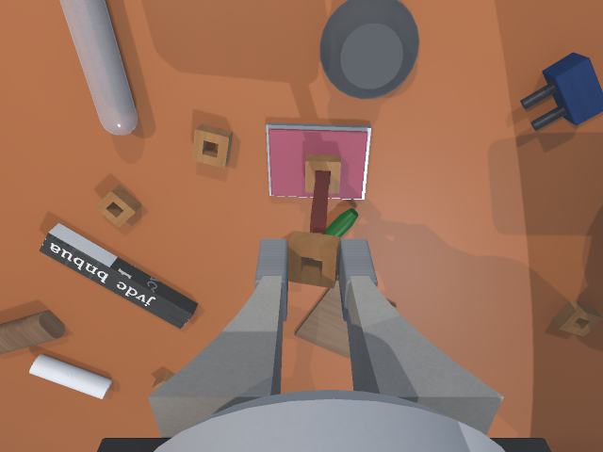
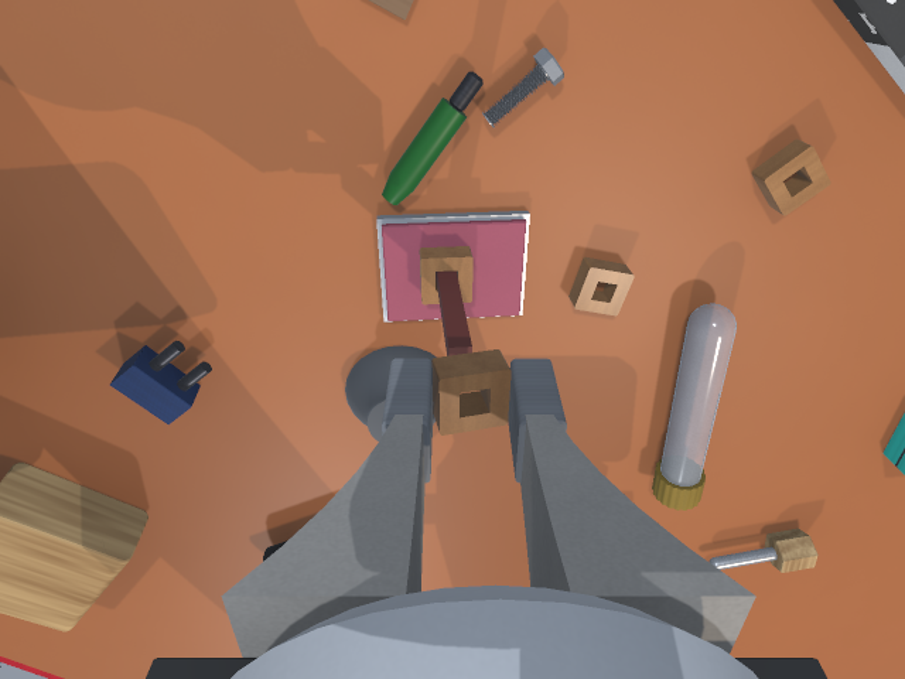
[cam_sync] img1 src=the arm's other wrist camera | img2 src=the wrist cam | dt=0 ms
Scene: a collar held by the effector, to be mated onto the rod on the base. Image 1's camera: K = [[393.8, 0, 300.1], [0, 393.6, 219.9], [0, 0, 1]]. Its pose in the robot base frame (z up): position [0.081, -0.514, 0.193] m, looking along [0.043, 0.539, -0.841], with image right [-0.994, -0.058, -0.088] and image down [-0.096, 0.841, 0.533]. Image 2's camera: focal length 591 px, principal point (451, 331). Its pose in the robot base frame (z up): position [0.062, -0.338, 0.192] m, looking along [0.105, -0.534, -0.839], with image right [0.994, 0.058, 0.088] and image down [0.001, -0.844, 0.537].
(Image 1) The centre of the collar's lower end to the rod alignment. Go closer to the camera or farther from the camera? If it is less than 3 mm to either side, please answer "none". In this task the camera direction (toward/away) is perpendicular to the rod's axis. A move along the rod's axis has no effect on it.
none
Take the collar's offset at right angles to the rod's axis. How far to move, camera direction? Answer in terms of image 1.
2 mm toward the camera.
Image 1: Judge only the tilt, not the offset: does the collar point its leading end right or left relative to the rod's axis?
Right
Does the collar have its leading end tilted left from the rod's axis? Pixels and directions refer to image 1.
No
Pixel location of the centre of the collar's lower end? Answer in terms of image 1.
(316, 252)
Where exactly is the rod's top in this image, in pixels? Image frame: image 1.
(318, 226)
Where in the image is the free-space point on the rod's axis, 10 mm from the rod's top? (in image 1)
(316, 241)
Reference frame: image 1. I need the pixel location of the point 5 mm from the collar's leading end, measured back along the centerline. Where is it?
(313, 260)
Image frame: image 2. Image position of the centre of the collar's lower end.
(465, 381)
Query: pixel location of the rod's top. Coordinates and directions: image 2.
(460, 357)
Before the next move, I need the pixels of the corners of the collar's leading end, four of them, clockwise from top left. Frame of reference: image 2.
(431, 357), (500, 348), (497, 402), (432, 412)
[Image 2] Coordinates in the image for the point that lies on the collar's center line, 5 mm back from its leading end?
(470, 393)
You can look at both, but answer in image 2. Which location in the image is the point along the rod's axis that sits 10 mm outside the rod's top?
(464, 379)
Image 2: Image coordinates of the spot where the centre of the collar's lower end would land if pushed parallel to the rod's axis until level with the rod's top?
(460, 349)
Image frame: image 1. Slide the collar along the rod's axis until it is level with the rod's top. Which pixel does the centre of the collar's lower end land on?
(318, 231)
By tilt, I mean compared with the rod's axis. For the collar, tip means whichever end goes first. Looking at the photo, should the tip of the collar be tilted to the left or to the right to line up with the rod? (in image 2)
To the right.
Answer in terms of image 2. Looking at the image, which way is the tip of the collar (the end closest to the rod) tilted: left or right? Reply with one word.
left
